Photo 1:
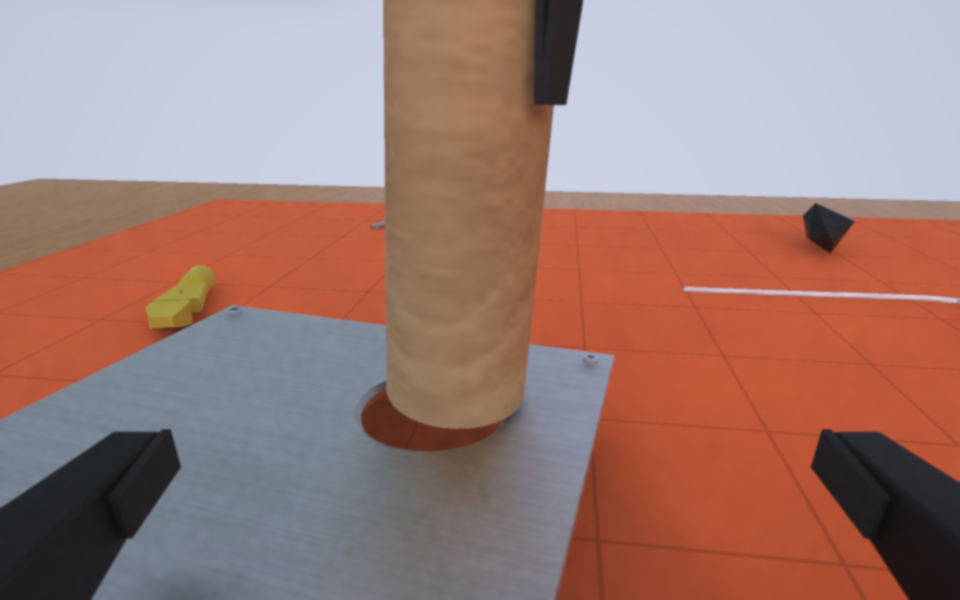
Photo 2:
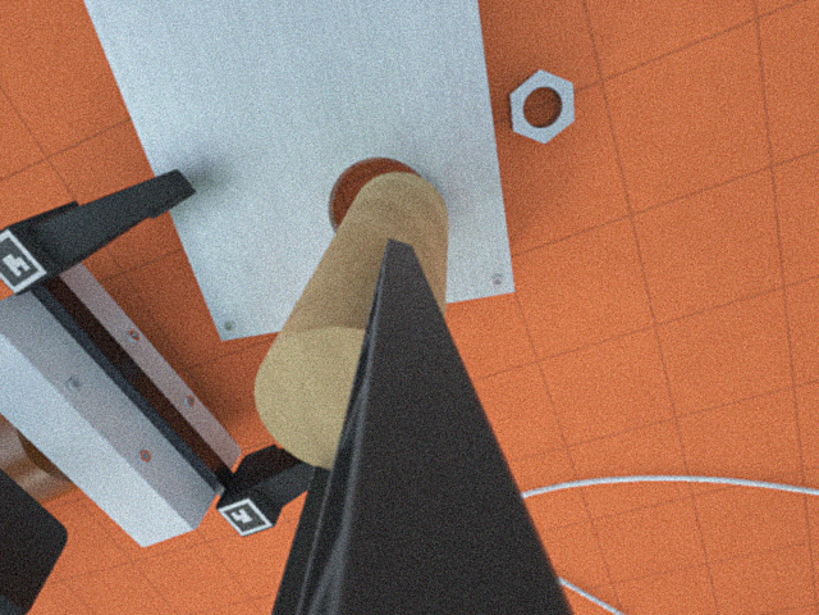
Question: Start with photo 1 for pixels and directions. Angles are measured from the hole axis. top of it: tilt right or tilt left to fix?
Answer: left

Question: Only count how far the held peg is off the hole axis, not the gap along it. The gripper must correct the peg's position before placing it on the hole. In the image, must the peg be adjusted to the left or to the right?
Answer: To the left

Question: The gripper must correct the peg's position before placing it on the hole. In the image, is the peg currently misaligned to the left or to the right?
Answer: To the right

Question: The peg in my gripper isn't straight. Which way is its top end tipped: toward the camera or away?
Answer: Toward the camera.

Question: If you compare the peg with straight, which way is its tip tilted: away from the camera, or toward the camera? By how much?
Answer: Away from the camera, 4 degrees

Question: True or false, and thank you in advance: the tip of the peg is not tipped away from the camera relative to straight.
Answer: False

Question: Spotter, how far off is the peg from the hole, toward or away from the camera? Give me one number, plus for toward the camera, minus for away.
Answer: -4 mm
